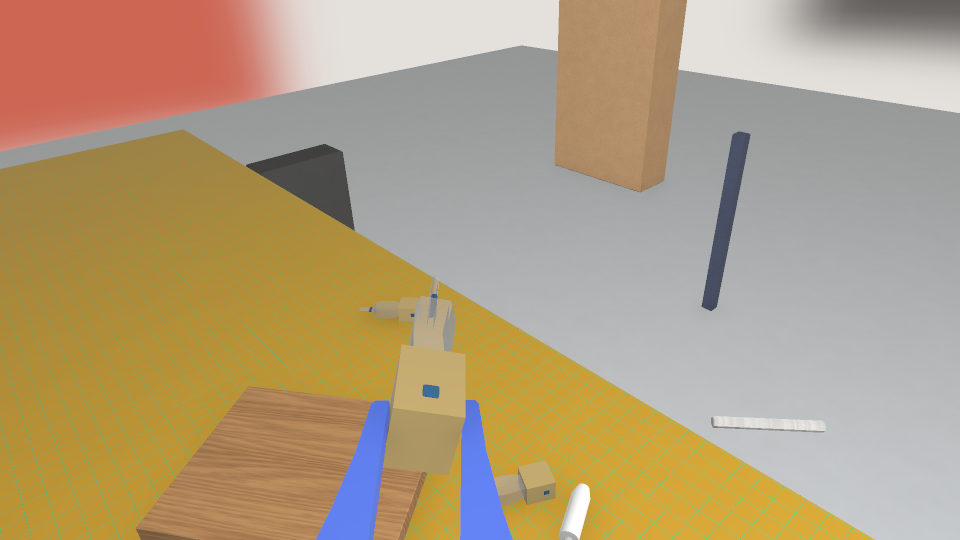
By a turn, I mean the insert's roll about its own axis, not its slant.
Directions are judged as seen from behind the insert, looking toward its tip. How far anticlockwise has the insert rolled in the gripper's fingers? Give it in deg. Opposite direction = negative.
-12
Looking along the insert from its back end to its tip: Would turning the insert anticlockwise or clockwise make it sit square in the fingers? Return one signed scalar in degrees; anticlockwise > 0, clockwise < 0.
12
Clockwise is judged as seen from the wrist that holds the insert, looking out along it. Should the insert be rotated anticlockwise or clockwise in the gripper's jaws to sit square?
anticlockwise
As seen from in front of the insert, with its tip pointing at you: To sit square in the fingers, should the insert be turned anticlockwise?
no
